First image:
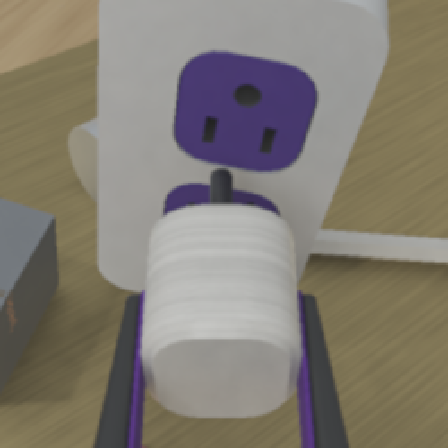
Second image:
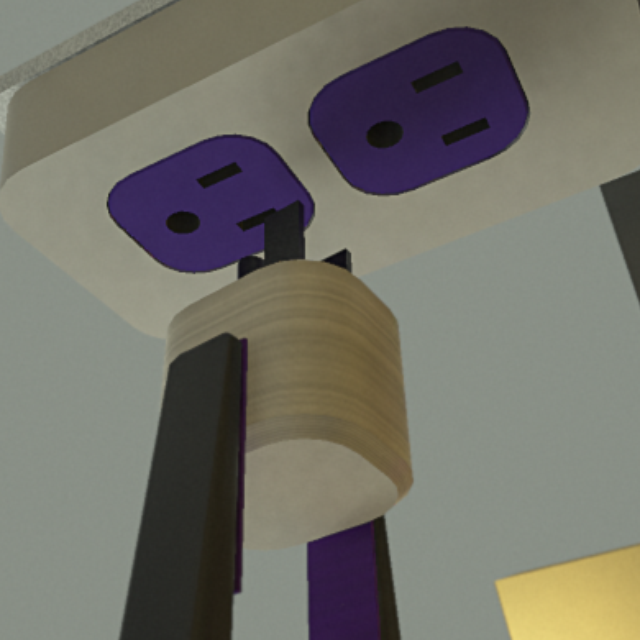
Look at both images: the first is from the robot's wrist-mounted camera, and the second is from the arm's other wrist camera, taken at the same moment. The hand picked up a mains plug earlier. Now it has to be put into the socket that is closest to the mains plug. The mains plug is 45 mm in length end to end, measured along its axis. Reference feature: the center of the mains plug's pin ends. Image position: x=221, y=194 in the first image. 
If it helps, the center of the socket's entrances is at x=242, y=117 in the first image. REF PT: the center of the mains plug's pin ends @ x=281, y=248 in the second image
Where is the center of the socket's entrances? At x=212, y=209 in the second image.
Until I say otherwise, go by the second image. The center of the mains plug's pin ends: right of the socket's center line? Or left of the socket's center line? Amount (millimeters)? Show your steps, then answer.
Tip at x=281, y=248, socket at x=212, y=209
Gap along the axis ≈ 12.3 mm
Pushed straight in, it lands at x=275, y=189
Its miss has a component of 64.5 px right
Scale that way ≈ 6.05 px/mm
Offset = 64.5 / 6.05 = 10.7 mm
=> right, 10.7 mm

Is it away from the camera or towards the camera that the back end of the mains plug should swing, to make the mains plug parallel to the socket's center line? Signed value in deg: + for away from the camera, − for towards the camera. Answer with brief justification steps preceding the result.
If it were straight, the mains plug would be seen about 51° from end-on
It's seen about 46° from end-on
Its back end leans 51 - 46 = 5° towards the camera, so its tip points away from the camera
=> 5

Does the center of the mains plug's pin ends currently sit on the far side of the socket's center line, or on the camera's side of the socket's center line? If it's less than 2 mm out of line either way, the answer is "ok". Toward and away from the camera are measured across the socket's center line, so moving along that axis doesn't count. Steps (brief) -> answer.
The second image: tip at x=281, y=248, socket at x=212, y=209
The first image: tip at x=221, y=194, socket at x=242, y=117
Let g be the gap along the axis, d the offset away from the second image's camera, and s the offset to the right in the second image
s ≈ 10.7 mm
In the second image it looks 6.4 mm out along the axis: 0.75 g + 0.67 d - 0.03 s = 6.4
In the first image it looks 16.5 mm out along the axis: 0.66 g - 0.38 d + 0.65 s = 16.5
Solving: g = 12.3 mm, d = -3.7 mm
=> camera's side

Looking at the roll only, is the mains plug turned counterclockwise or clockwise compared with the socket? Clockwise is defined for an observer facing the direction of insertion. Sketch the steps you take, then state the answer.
Across its tip, its midline runs from x=241, y=269 to x=324, y=225
Matched to the socket, that would run from x=237, y=265 to x=328, y=230
So it's rolled about 8° counterclockwise
=> counterclockwise

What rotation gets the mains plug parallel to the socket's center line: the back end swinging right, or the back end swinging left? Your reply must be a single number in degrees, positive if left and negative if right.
-4

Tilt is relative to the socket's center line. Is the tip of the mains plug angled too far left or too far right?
Too far right

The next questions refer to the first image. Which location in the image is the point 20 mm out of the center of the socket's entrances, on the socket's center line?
x=232, y=186

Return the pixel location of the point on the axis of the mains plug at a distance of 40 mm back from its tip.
x=221, y=356

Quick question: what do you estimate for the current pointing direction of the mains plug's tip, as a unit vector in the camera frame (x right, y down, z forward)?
[0.00, -0.80, 0.60]

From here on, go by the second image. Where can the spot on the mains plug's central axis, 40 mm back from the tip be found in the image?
x=282, y=466

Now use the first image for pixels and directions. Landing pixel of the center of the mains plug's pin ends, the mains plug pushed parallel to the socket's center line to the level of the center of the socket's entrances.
x=227, y=154

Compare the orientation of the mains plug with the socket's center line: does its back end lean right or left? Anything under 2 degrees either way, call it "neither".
right
